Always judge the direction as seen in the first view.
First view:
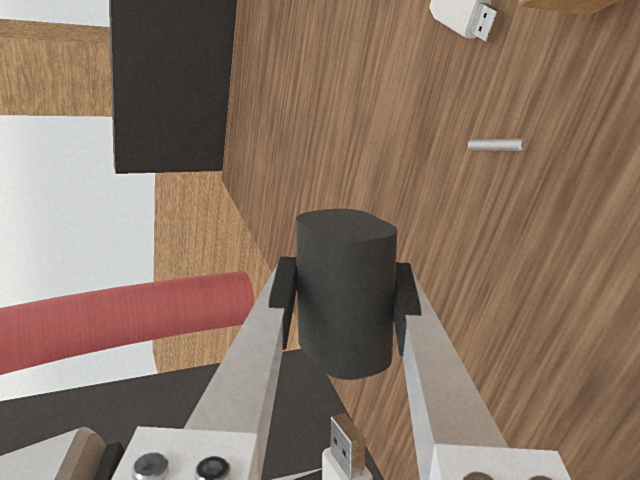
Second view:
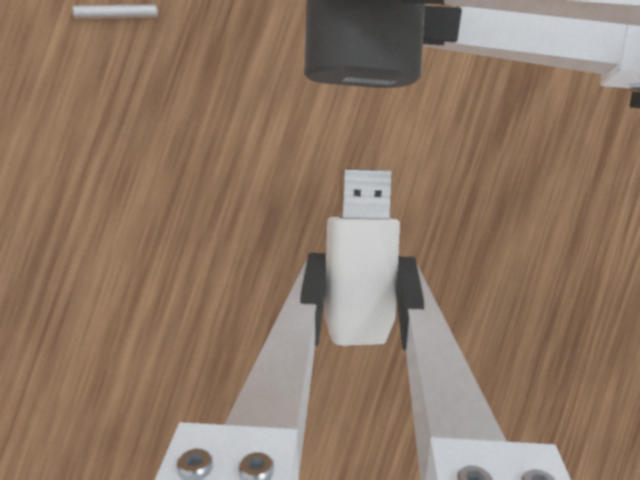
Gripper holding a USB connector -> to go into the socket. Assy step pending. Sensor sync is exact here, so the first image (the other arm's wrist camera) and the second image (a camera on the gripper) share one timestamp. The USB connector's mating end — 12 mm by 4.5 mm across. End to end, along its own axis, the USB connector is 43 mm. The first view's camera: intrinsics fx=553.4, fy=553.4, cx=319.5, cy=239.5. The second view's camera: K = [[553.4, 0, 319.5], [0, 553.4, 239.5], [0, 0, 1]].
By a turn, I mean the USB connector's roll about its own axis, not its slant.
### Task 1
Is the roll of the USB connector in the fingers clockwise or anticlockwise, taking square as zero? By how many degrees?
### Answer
17° anticlockwise
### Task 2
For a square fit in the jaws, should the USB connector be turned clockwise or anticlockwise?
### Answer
Clockwise
